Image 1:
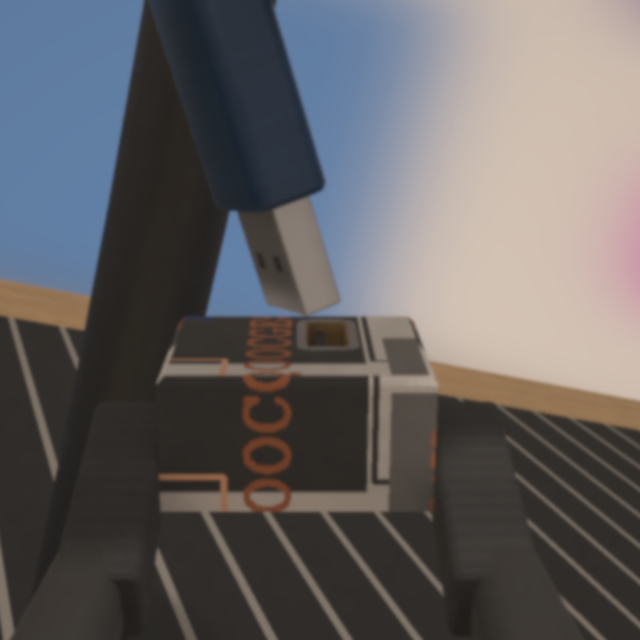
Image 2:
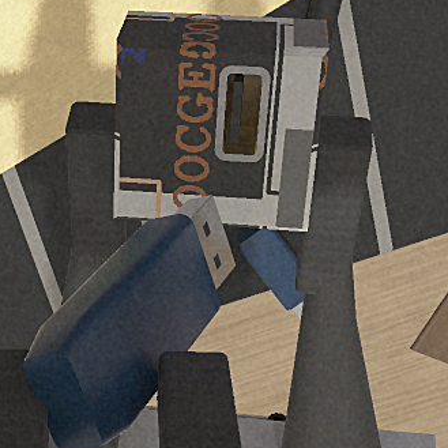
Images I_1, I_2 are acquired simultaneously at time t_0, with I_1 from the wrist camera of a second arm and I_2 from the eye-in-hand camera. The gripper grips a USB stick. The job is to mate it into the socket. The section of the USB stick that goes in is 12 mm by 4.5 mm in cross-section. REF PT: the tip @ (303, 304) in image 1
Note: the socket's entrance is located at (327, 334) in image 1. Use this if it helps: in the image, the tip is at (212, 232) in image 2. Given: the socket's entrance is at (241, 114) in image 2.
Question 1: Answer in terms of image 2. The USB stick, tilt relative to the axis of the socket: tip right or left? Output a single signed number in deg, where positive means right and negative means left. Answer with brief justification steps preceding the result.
Tip at (212, 232)
50 mm back along its center line: (66, 399)
If it were straight, that would be at (187, 421)
The difference has a component of 124.1 px left
At about 8.41 px/mm, that's 124.1 / 8.41 = 14.8 mm
Its rear end leans asin(14.8 / 50) = 17° that way, so its tip points right
So: 17
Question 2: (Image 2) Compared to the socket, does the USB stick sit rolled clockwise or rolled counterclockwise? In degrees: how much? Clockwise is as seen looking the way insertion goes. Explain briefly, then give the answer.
Across its tip, its midline runs from (200, 196) to (223, 267)
Matched to the socket, that would run from (214, 196) to (209, 267)
So it's rolled about 22° counterclockwise
So: 22° counterclockwise
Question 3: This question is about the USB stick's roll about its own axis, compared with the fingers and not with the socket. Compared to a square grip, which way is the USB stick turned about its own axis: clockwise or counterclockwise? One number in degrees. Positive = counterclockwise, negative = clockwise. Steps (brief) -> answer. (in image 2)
Across its tip, its midline runs from (200, 196) to (223, 267)
Square in the fingers, that would run from (214, 196) to (209, 267)
So it's rolled about 22° counterclockwise
So: 22
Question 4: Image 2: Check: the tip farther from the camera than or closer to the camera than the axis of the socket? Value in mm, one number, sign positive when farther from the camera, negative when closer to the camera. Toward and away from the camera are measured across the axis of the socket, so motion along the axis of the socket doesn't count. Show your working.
Image 2: tip at (212, 232), socket at (241, 114)
Image 1: tip at (303, 304), socket at (327, 334)
Let g be the gap along the axis, d the offset away from image 2's camera, and s the offset to the right in image 2
s ≈ -2.4 mm
In image 2 it looks 17.9 mm out along the axis: 0.35 g + 0.94 d + 0.02 s = 17.9
In image 1 it looks 3.3 mm out along the axis: 0.97 g - 0.25 d = 3.3
Solving: g = 7.6 mm, d = 16.3 mm
So: 16.3
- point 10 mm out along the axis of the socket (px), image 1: (327, 254)
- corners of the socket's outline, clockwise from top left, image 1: (306, 322), (345, 322), (350, 347), (306, 347)
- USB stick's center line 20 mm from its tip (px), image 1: (247, 126)
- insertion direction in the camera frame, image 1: [0.00, 0.95, 0.33]
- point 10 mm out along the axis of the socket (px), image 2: (239, 139)
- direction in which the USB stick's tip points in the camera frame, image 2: [0.43, -0.49, 0.76]
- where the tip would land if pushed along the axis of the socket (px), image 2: (214, 211)
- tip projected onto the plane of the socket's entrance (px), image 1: (303, 370)
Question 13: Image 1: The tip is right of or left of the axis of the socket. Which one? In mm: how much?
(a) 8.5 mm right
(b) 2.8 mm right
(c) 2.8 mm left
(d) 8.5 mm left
c
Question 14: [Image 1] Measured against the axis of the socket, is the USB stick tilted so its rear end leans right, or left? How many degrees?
17° left
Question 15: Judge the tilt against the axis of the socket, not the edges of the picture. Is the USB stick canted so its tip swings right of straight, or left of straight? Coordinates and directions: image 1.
Right
